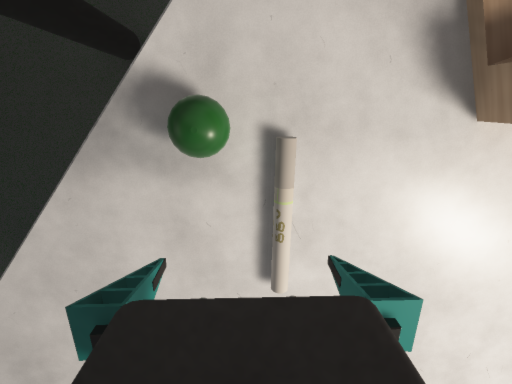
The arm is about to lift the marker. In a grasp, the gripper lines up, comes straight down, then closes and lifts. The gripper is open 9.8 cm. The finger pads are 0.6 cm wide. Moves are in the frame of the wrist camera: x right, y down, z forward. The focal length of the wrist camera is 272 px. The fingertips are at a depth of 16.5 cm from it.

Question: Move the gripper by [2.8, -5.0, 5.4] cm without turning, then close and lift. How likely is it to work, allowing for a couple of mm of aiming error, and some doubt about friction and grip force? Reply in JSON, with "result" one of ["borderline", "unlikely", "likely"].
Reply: {"result": "borderline"}

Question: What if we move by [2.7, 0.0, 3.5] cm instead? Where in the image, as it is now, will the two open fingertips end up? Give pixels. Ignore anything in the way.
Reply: [219, 249] and [351, 247]

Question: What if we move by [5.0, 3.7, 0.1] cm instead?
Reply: [248, 323] and [407, 319]

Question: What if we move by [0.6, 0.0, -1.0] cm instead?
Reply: [171, 266] and [343, 263]

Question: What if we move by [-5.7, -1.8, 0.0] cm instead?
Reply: [72, 231] and [235, 229]
